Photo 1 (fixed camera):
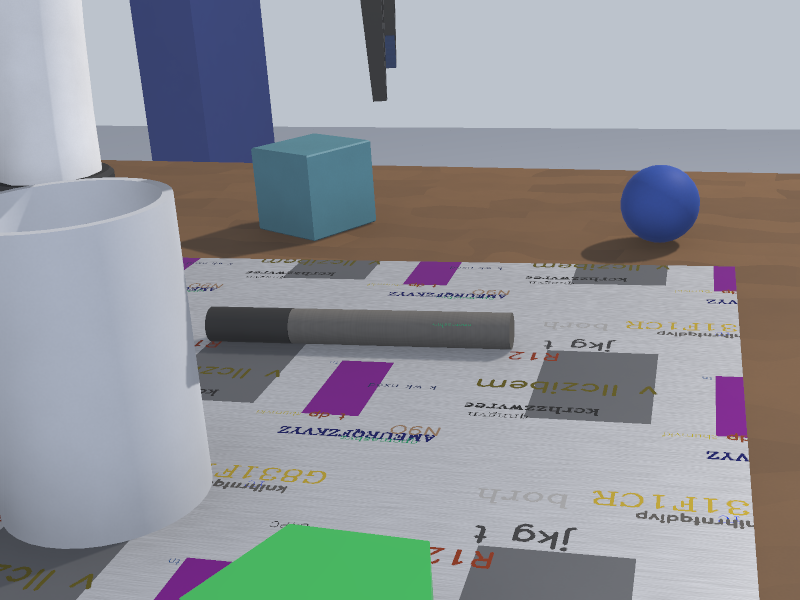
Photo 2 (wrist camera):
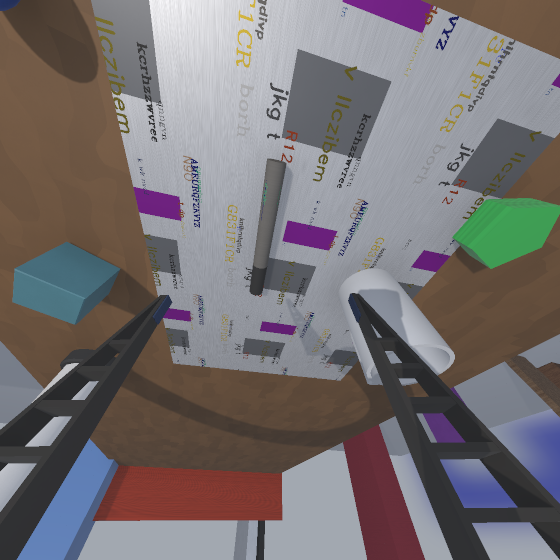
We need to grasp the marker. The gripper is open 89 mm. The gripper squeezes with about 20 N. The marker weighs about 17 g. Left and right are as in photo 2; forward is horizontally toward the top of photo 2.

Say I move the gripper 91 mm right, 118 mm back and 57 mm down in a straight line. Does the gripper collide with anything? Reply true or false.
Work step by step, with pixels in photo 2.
Path of the gripper's tip: (259, 297) to (352, 339)
Height above the table: 117 mm to 60 mm
After 88 mm, a finger hits the mug at (400, 348).
Answer: true
